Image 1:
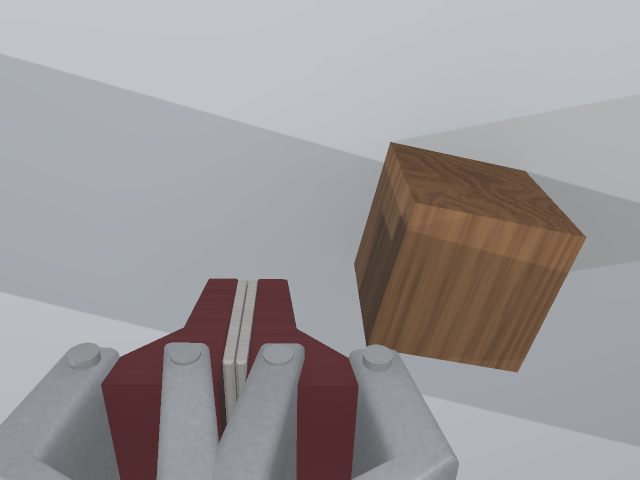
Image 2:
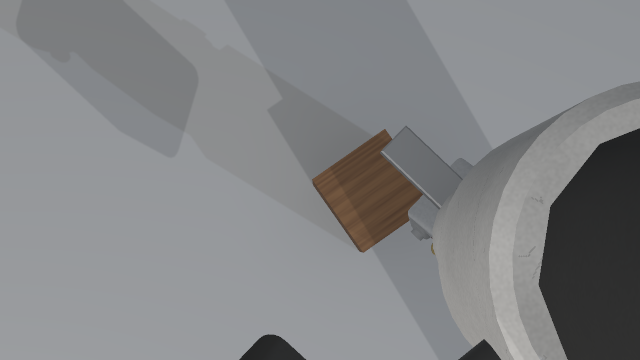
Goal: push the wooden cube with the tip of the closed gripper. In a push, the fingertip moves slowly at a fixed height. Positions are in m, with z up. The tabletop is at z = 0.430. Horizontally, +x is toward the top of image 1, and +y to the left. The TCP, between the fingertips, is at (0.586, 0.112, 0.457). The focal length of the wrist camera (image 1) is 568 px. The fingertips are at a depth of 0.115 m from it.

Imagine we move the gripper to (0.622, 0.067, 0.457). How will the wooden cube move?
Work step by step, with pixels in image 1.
The push goes from (249, 322) to (499, 152).
In image 1, it goes mostly right.
The center of mass is at (451, 252). Projected to the push's height, it's at (464, 280).
The push's line passes above the center of mass.
Pushing right, above the center of mass, turns it clockwise.
Answer: It slides, and turns clockwise by about 25° (seen from above).

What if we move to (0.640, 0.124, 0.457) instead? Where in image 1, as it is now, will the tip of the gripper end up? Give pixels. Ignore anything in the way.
(154, 46)

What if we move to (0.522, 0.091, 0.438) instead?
(343, 464)

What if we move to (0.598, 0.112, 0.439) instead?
(253, 228)

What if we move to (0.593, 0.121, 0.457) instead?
(204, 294)

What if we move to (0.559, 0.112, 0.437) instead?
(262, 361)
